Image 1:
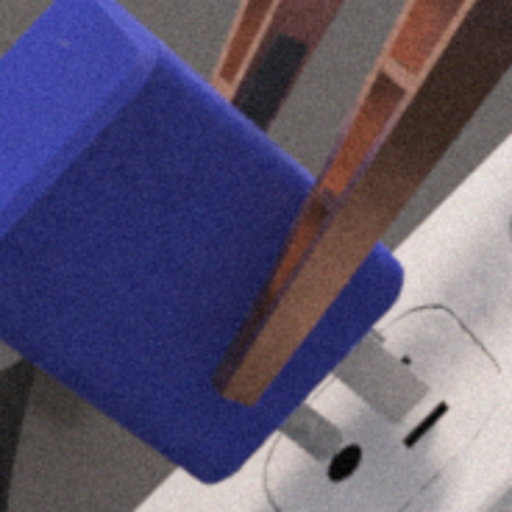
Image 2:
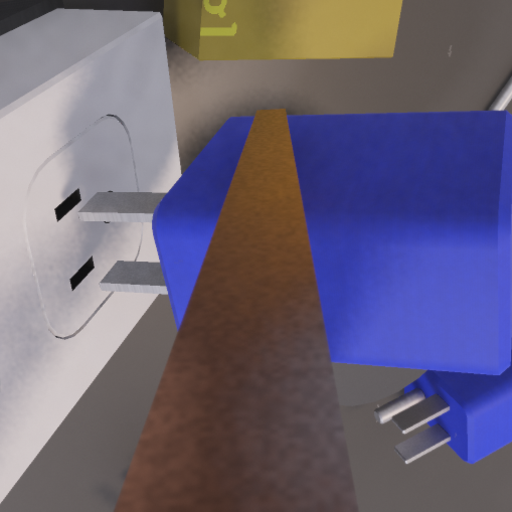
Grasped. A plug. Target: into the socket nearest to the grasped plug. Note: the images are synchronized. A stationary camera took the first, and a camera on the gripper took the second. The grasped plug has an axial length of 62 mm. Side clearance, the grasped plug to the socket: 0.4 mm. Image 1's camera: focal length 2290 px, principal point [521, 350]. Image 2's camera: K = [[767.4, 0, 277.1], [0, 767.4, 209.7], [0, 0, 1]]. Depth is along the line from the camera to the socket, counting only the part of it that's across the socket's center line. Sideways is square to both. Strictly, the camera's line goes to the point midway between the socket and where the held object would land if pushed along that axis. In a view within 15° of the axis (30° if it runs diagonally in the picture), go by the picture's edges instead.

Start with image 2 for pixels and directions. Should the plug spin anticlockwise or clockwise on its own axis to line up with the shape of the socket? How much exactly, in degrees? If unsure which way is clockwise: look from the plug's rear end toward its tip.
clockwise, 1°
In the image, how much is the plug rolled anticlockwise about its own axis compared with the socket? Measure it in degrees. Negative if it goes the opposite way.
1
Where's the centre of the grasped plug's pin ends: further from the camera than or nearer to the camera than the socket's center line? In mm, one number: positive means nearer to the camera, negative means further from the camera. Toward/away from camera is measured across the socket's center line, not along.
1
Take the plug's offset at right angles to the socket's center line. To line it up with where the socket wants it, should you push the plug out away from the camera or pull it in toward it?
Push out
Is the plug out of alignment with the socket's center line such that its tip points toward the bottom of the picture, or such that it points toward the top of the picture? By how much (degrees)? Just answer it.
down, 5°
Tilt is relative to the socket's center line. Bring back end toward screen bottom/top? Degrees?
Toward screen bottom, 5°
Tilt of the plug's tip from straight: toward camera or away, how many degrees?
Away, 2°
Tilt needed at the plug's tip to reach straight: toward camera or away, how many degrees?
Toward, 2°
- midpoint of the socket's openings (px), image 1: [378, 429]
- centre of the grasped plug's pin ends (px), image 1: [362, 410]
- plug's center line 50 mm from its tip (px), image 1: [83, 188]
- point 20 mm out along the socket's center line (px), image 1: [274, 339]
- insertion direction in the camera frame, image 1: [0.58, 0.56, 0.59]
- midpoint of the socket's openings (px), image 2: [91, 223]
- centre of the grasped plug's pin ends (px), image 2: [112, 224]
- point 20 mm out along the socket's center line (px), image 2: [204, 238]
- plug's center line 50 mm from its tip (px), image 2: [425, 232]
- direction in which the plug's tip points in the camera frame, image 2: [-0.95, -0.02, 0.31]
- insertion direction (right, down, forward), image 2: [-0.95, -0.10, 0.29]
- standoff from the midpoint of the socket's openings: 4 mm
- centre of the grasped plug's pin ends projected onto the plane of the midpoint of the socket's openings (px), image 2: [89, 221]
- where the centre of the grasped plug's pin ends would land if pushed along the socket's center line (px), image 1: [383, 429]
